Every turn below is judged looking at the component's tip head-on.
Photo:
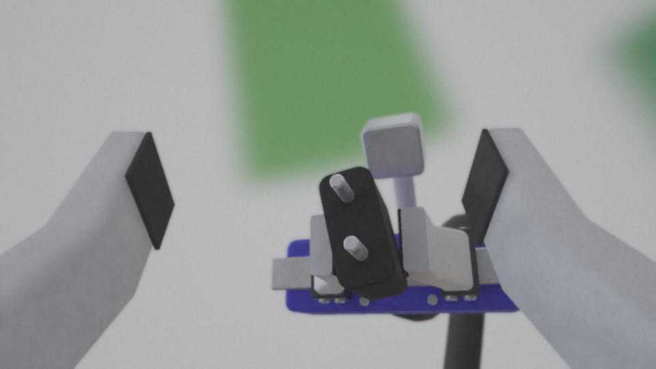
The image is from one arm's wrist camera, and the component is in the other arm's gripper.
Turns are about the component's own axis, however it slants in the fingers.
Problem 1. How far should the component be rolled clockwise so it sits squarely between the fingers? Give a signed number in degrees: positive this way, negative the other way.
12
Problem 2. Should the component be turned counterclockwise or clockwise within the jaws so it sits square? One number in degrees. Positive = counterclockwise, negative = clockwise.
-12
